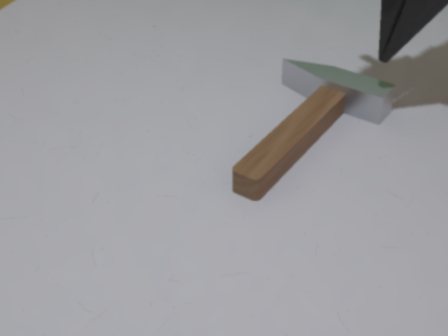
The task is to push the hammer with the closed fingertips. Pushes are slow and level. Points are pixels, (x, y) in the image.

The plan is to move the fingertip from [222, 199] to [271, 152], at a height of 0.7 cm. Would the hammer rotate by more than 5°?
No.
